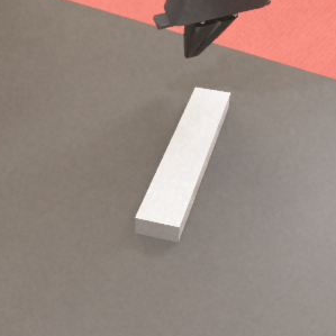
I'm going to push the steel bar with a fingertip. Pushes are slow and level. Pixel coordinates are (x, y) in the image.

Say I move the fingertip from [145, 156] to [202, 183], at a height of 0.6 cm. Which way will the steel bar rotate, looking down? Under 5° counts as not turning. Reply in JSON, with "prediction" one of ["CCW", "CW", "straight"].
{"prediction": "CCW"}
